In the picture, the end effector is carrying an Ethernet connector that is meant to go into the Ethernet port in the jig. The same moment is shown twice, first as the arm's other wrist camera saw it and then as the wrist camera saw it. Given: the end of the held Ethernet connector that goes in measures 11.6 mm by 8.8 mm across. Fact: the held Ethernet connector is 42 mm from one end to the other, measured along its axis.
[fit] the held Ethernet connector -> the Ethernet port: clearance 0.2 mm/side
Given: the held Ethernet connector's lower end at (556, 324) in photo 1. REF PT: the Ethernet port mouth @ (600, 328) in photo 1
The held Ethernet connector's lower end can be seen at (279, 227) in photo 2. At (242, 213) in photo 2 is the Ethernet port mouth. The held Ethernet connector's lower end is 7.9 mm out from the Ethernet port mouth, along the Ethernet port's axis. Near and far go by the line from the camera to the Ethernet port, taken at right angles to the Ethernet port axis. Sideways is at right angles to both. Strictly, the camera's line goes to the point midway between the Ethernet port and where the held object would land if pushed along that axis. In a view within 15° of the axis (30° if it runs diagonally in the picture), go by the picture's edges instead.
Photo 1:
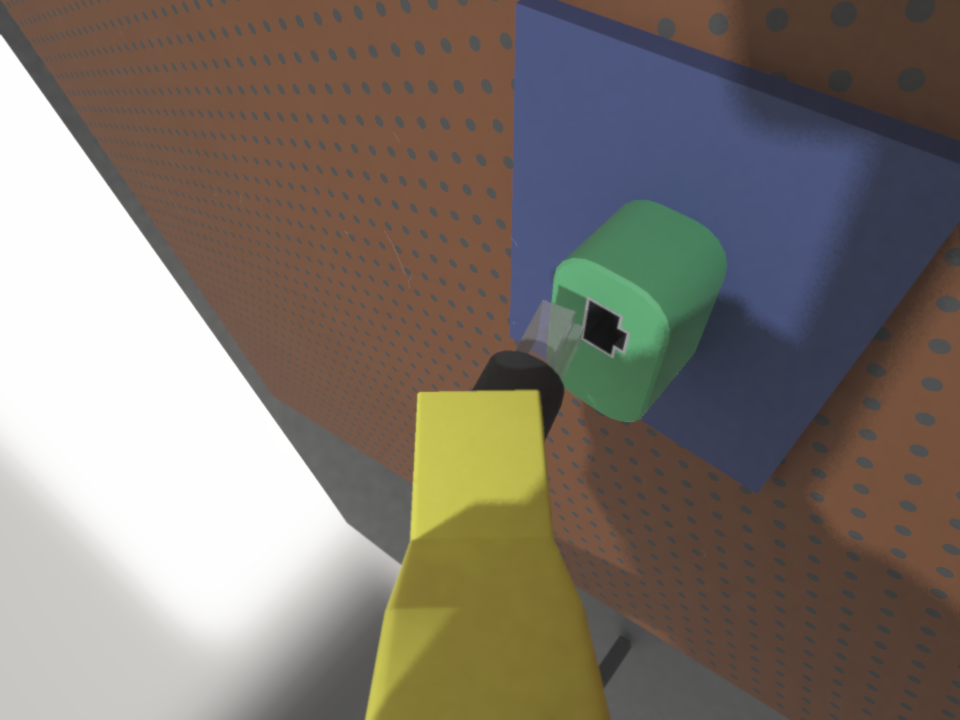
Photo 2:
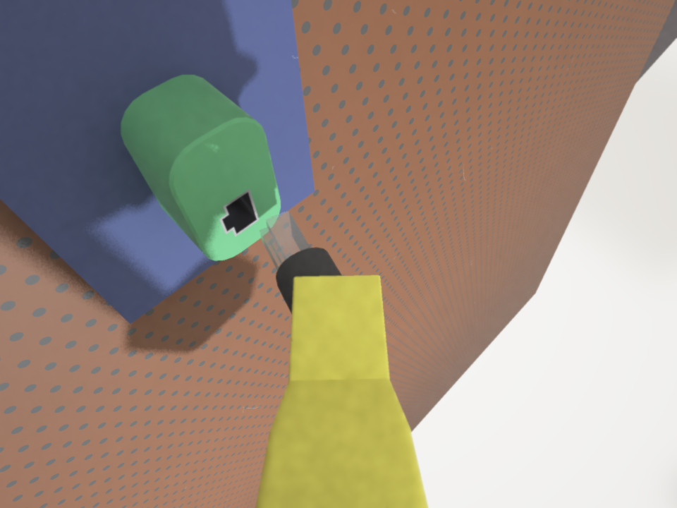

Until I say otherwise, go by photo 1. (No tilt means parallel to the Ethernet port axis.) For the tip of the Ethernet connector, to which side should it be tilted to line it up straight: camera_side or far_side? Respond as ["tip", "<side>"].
["tip", "camera_side"]
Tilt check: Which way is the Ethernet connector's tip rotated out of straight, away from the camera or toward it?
The tip is rotated 6° away from the camera.
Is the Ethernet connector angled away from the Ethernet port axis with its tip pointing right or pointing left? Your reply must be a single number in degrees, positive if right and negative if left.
-14
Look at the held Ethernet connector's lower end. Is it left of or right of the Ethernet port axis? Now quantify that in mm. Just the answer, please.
Left, 6.8 mm
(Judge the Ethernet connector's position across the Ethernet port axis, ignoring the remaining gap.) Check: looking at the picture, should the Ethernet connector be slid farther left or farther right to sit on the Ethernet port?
Farther right
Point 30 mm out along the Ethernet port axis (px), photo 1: (506, 426)
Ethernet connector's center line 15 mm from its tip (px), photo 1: (526, 381)
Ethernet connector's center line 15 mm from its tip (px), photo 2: (302, 269)
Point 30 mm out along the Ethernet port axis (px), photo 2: (315, 284)
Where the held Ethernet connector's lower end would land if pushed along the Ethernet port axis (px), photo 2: (261, 211)
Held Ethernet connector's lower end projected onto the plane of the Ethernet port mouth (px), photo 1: (579, 300)
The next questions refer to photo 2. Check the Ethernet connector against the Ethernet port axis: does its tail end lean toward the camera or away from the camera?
Toward
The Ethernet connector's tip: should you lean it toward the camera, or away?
toward
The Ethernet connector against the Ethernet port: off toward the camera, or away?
away
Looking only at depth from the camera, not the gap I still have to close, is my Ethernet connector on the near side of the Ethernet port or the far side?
It's on the far side.
